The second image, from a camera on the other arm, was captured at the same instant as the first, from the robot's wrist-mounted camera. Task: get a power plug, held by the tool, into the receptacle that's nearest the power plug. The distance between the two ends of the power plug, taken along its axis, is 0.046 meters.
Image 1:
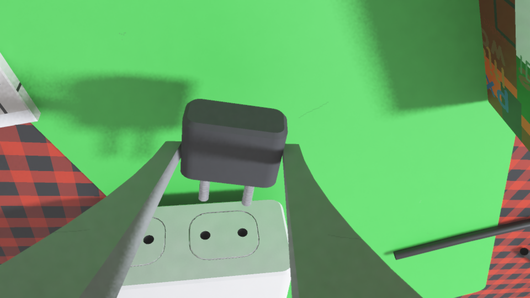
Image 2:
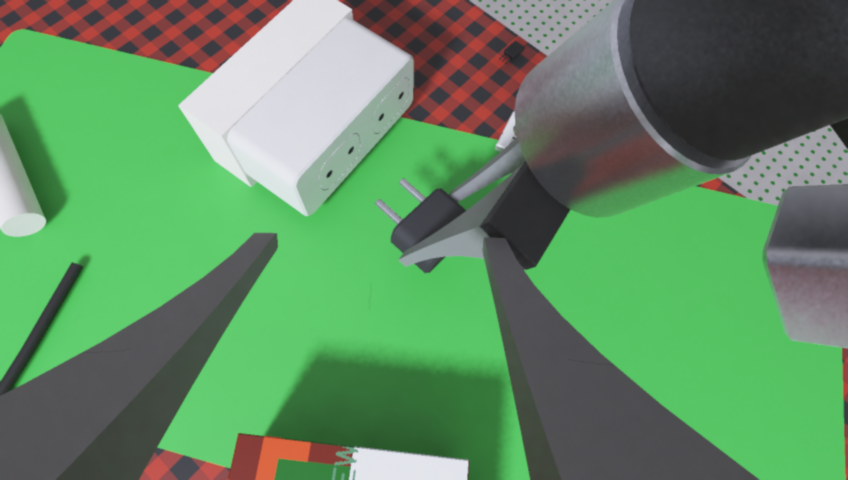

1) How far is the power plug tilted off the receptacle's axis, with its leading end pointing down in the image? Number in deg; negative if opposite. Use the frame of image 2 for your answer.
-8
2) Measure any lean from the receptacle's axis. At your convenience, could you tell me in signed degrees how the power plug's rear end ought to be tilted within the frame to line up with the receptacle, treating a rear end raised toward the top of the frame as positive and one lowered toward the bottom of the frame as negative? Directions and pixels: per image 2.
+8°
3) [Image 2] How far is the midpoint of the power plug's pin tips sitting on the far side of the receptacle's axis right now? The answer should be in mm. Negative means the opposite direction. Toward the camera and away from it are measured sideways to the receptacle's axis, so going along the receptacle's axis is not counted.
-5.6
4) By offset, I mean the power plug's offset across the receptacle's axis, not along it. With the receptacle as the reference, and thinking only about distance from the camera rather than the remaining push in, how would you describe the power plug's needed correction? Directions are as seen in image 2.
Further from the camera
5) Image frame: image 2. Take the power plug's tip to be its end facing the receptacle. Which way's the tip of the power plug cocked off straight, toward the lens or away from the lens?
Toward
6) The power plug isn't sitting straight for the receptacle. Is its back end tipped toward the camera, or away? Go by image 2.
Away
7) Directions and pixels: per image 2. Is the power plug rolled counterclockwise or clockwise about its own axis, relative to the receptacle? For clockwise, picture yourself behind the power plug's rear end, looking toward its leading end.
clockwise
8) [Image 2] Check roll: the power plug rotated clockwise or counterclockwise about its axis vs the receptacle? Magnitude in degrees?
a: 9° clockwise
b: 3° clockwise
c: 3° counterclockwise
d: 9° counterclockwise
a
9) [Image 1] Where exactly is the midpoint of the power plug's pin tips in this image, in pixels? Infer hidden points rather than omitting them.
(224, 201)
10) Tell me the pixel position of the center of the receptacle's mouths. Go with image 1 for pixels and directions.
(224, 233)
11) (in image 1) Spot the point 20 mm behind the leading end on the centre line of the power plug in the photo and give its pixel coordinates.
(229, 167)
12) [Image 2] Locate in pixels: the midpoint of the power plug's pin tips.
(389, 190)
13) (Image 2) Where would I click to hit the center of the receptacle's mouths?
(340, 162)
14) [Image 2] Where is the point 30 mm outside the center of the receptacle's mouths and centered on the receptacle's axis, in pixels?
(382, 190)
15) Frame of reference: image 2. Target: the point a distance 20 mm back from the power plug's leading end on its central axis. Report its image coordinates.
(416, 215)
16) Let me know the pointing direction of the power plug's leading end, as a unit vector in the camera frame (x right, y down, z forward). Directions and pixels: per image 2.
[-0.73, -0.66, 0.14]
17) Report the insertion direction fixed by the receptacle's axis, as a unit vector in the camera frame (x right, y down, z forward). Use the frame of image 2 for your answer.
[-0.81, -0.56, 0.20]
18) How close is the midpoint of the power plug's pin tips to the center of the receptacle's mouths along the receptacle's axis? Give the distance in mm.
34.9 mm
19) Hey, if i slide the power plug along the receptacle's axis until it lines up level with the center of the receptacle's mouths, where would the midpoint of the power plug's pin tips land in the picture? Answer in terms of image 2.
(339, 156)
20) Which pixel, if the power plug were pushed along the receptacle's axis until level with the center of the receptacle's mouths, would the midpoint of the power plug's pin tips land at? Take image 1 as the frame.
(224, 244)
